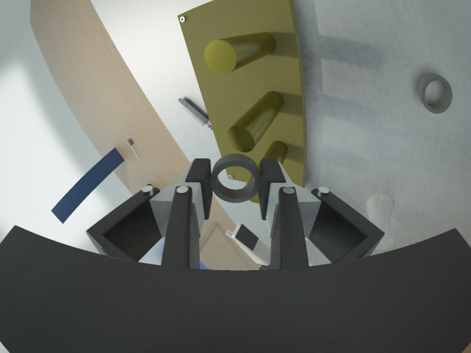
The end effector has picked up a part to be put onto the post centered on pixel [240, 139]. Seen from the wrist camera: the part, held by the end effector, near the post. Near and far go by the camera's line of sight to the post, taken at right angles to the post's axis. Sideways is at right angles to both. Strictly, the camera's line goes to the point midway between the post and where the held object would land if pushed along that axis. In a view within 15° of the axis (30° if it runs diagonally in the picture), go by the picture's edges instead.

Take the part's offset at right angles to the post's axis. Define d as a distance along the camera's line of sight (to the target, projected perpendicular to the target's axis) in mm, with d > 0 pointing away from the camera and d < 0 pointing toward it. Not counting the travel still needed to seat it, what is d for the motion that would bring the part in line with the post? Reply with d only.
-15
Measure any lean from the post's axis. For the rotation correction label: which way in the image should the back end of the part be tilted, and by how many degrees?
Left, 16°
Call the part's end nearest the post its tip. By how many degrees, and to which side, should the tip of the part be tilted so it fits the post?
16° to the right
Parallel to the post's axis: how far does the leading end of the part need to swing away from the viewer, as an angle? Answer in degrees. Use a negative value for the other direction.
-28
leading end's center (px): [235, 174]
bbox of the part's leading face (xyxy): [212, 153, 259, 193]
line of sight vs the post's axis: 44°
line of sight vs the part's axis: 31°
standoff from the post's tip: 0.9 cm
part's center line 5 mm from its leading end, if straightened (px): [231, 180]
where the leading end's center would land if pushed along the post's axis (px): [242, 165]
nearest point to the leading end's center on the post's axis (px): [232, 149]
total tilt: 32°
